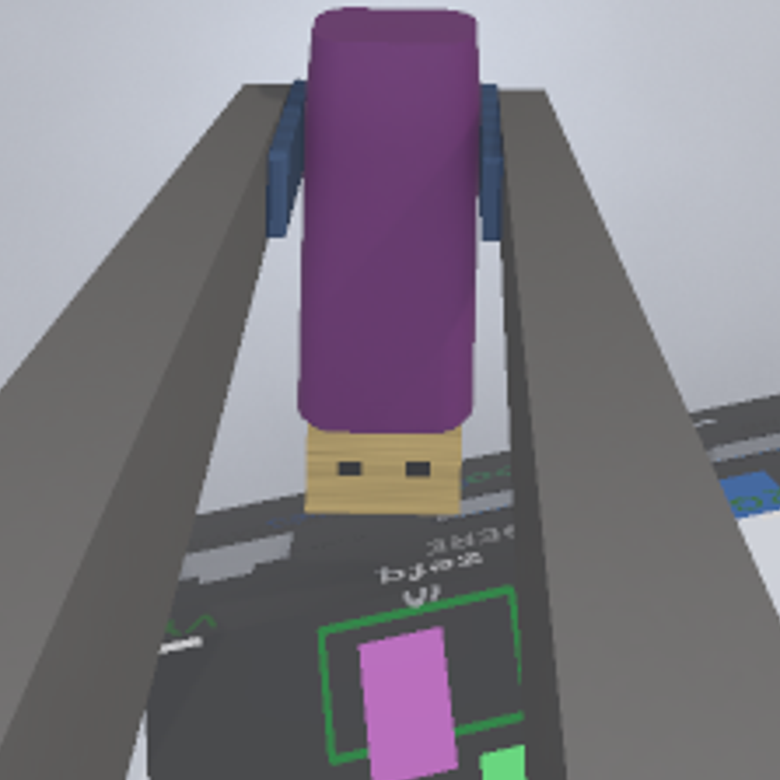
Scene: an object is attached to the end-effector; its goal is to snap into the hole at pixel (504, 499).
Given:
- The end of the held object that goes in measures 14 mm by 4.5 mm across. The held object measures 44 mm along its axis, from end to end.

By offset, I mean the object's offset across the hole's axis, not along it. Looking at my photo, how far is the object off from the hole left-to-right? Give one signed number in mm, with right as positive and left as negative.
-12 mm

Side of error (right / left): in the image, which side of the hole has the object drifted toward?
Left

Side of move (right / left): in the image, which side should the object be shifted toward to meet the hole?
Right

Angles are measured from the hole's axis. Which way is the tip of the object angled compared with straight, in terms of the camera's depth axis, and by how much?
Away from the camera, 21.9°

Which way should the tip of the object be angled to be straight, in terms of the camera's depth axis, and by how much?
Toward the camera, 21.9°

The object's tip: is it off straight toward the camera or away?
Away, by 21.9°.

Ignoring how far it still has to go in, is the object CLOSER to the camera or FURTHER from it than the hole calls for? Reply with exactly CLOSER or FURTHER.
CLOSER

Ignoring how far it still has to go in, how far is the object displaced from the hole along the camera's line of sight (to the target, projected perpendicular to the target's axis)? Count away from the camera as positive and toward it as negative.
-16 mm

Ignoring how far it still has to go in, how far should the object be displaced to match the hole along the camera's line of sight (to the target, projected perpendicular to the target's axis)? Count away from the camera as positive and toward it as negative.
+16 mm

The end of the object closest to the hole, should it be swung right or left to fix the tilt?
It should be swung right.

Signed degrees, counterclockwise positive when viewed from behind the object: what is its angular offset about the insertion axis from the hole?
-4.5

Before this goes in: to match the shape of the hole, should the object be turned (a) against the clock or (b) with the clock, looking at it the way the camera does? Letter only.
a

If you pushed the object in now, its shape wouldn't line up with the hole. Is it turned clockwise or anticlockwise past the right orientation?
It's turned clockwise past it.
